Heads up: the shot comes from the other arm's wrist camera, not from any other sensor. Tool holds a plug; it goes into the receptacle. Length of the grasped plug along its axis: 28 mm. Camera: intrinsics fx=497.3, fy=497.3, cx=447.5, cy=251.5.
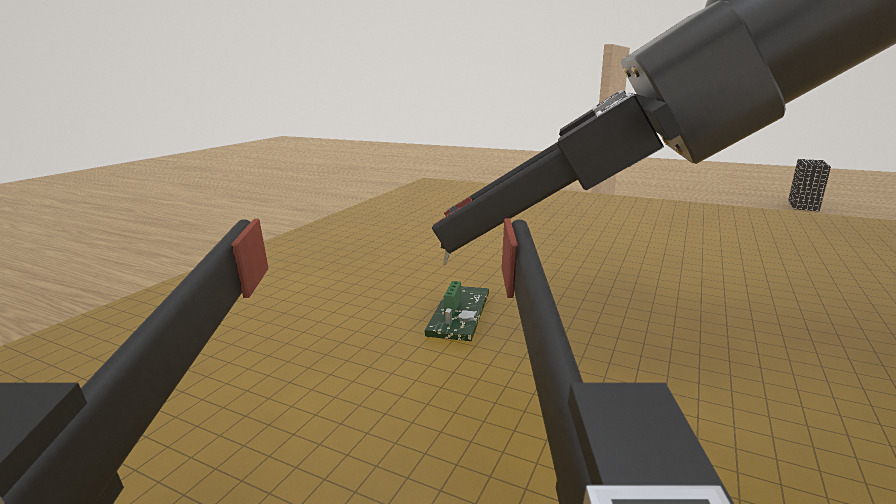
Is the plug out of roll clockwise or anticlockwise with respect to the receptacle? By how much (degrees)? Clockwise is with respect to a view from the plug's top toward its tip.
2 deg anticlockwise

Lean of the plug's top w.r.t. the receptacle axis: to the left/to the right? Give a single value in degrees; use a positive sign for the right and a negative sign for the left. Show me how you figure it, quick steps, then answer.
Tip at (447, 258)
10 mm back along its center line: (449, 243)
If it were straight, that would be at (447, 242)
The difference has a component of 2.5 px to the right
At about 1.78 px/mm, that's 2.5 / 1.78 = 1.4 mm
Its top leans asin(1.4 / 10) = 8° that way, so its tip points to the left
So: 8

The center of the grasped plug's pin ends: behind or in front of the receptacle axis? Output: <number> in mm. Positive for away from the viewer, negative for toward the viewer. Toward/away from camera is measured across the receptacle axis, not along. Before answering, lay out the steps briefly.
Tip at (447, 258), receptacle at (452, 287)
Gap along the axis ≈ 19.8 mm
Pushed straight in, it lands at (447, 290)
Its miss has a component of 2.5 px toward the viewer
Scale that way ≈ 0.71 px/mm
Offset = 2.5 / 0.71 = 3.5 mm
So: -3.5

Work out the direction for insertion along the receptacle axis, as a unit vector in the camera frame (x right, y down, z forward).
[0.01, 0.94, 0.35]

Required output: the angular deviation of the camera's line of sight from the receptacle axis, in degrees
66

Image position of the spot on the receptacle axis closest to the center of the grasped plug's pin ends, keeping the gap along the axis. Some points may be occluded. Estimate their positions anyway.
(452, 256)
